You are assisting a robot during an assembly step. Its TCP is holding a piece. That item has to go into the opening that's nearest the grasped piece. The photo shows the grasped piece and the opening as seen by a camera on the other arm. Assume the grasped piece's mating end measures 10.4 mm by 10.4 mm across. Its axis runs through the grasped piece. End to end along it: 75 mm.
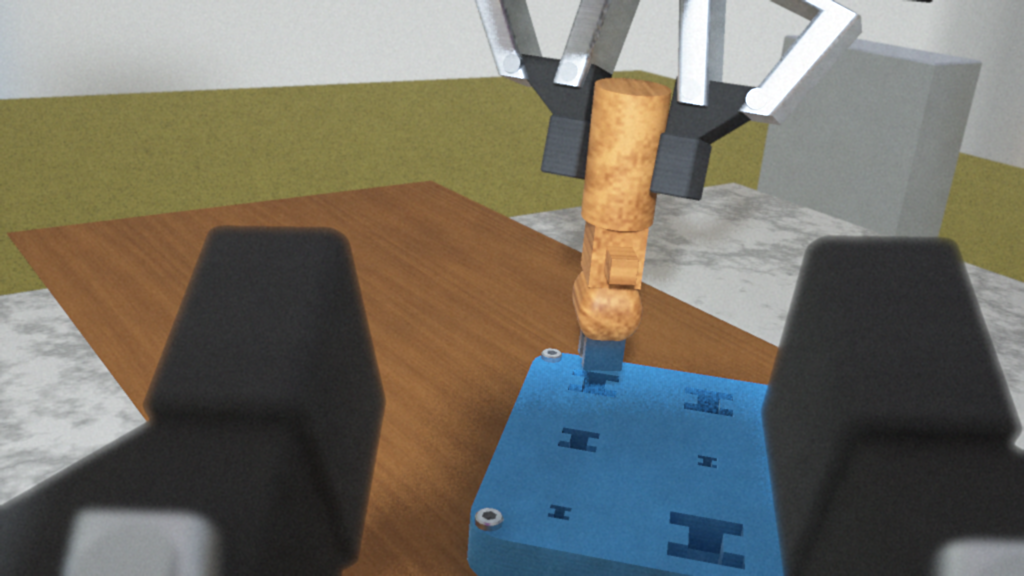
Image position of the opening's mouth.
(579, 439)
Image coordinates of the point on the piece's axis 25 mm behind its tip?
(609, 277)
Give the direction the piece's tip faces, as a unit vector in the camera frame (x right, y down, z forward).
[-0.08, 0.91, 0.40]
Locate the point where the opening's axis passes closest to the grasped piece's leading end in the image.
(589, 356)
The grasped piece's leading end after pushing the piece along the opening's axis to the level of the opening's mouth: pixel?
(588, 445)
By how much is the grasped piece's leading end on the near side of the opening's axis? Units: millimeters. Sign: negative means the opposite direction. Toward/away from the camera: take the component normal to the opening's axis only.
2.7
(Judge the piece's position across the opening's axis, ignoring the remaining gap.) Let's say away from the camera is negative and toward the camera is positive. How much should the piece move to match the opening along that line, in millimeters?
-2.7 mm
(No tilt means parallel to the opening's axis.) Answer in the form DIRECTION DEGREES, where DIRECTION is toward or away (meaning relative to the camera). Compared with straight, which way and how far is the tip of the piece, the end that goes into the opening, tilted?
away 2
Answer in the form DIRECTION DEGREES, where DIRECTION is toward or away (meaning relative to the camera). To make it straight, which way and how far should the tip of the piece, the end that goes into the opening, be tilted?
toward 2
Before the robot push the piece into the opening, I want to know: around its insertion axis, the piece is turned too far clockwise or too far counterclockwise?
Too far counterclockwise
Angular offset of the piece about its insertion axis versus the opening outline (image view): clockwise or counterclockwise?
counterclockwise
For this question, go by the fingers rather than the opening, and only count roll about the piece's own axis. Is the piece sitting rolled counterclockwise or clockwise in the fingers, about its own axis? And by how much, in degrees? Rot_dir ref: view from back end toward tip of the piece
Counterclockwise, 27°
